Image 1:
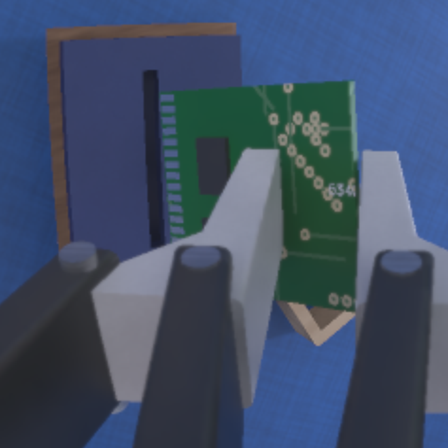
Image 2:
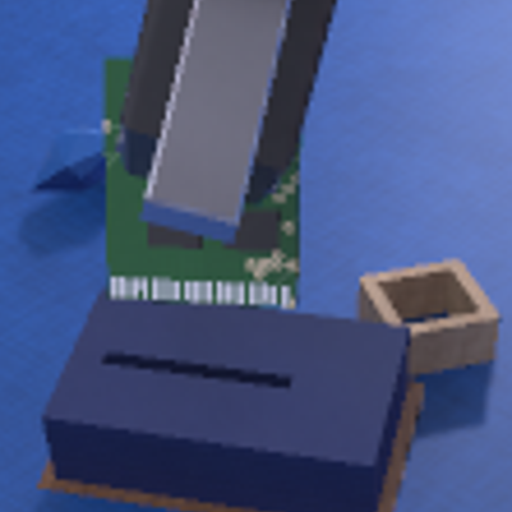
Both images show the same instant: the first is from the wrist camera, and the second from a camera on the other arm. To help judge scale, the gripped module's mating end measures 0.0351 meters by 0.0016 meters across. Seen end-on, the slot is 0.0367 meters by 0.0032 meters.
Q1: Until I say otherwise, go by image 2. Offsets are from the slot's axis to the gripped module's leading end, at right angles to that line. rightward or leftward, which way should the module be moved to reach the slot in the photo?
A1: leftward

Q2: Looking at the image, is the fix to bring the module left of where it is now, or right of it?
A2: The fix is to bring it left.
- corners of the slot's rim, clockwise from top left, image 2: (106, 351), (292, 377), (288, 388), (101, 362)
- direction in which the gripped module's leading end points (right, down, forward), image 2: [0.00, 0.95, 0.31]
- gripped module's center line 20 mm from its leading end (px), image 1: (248, 192)
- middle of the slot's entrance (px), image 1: (153, 160)
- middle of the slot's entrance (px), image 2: (195, 369)
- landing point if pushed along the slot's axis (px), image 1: (153, 172)
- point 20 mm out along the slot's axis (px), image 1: (171, 177)
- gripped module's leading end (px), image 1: (169, 187)

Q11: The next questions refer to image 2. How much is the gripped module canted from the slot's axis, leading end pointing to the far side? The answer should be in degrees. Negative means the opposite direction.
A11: -31

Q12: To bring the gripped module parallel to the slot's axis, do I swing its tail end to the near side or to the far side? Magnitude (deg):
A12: 31 degrees to the near side
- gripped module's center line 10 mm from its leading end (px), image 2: (201, 247)
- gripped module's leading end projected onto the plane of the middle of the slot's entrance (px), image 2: (208, 371)
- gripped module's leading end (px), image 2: (201, 302)

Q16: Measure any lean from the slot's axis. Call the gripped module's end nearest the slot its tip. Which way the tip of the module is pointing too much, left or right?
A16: It points too much to the left.

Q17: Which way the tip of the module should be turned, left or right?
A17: It should be turned to the right.

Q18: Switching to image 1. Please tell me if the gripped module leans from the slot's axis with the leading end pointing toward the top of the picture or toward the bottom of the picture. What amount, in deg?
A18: 4 degrees down

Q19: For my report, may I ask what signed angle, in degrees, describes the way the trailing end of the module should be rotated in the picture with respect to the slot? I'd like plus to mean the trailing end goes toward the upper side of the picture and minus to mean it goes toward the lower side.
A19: -4°

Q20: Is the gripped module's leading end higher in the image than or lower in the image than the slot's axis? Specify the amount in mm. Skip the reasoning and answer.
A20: 2.4 mm lower

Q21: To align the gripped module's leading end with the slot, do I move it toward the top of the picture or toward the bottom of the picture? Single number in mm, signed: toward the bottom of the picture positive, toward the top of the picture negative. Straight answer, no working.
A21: -2.4
